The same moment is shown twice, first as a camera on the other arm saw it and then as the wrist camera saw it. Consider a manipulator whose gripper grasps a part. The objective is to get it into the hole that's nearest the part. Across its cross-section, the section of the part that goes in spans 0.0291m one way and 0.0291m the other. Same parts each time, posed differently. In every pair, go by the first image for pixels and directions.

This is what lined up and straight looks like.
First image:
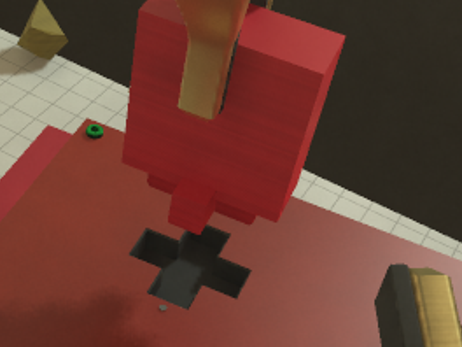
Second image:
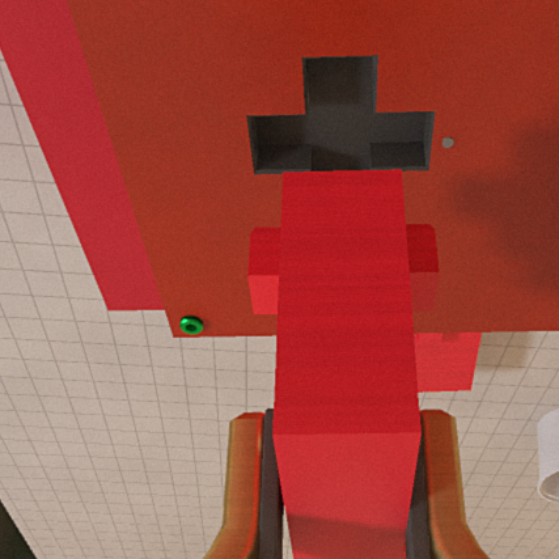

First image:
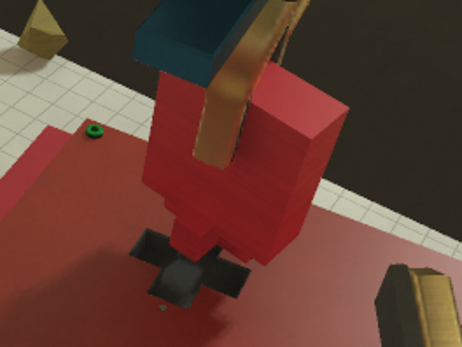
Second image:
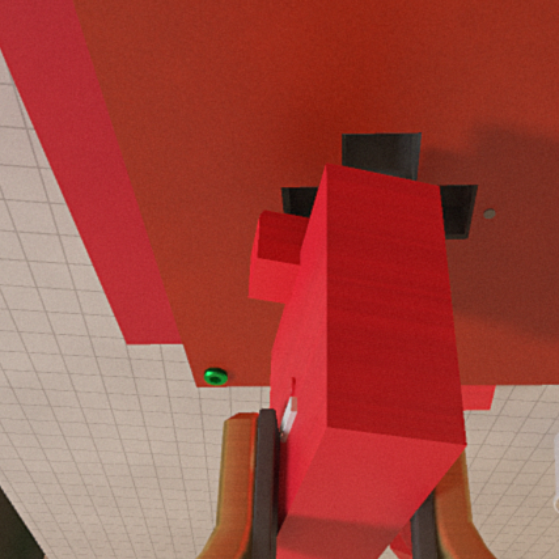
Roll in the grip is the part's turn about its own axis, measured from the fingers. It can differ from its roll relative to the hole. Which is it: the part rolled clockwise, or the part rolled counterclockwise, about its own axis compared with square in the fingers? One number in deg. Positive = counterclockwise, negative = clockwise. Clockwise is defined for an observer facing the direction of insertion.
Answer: -15.2
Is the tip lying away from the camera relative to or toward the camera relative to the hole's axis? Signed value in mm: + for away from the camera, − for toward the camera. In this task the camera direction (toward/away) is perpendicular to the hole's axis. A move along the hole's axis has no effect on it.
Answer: 5
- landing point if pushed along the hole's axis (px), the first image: (207, 252)
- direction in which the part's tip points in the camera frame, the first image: [-0.12, 0.59, 0.80]
